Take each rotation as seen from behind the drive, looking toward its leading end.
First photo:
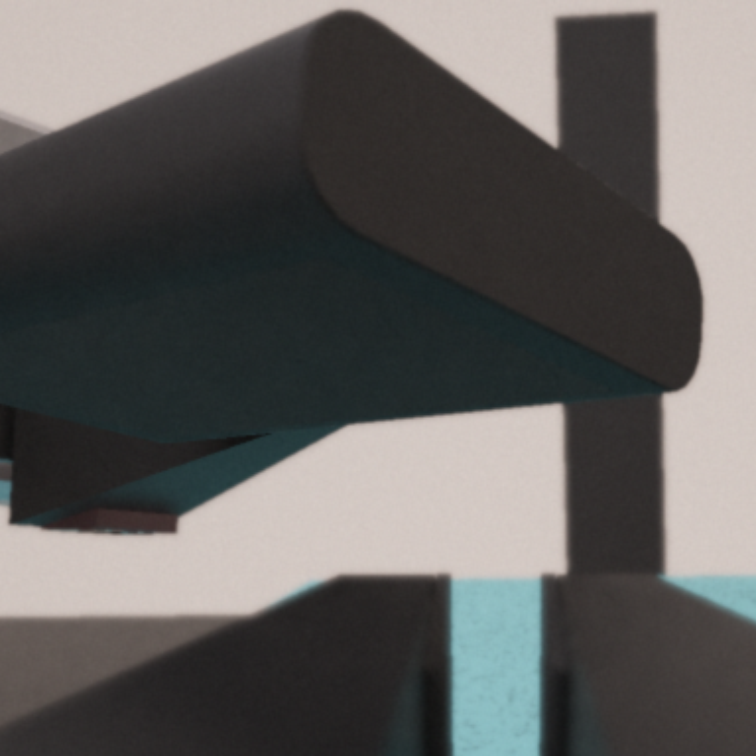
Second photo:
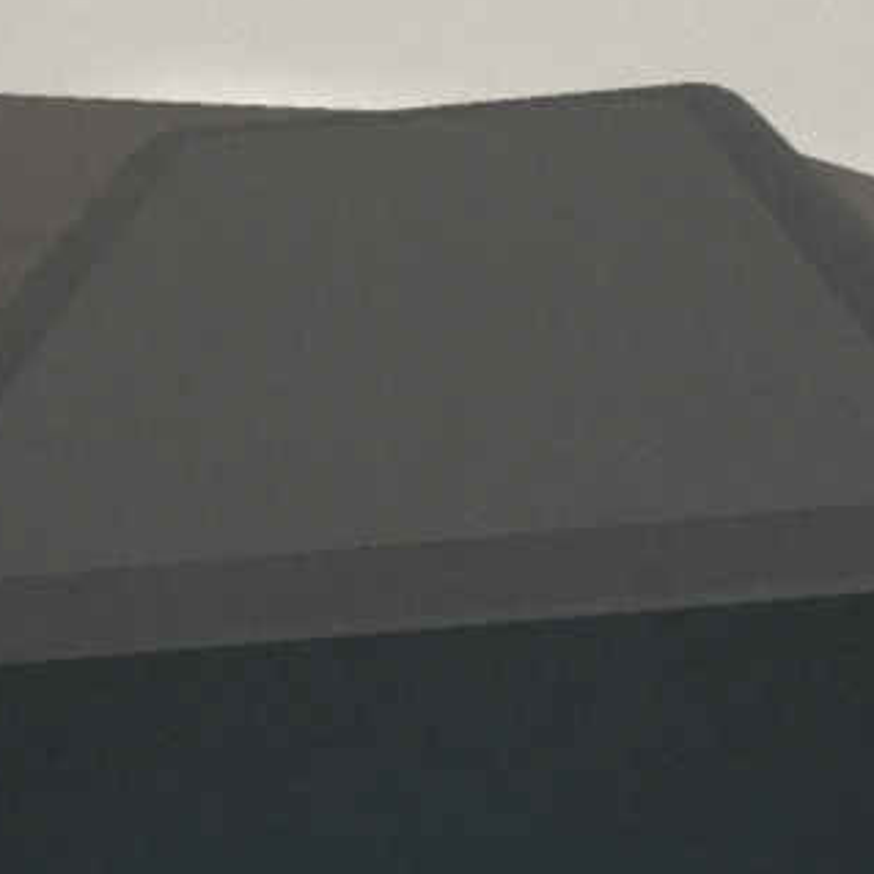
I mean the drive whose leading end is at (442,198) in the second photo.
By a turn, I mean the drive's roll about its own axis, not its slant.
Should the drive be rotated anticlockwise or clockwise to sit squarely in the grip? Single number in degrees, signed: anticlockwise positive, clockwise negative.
-5
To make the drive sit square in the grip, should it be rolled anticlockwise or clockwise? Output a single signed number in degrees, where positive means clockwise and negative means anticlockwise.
5
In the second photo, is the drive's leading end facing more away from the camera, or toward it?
Away
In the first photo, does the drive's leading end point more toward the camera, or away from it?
Toward
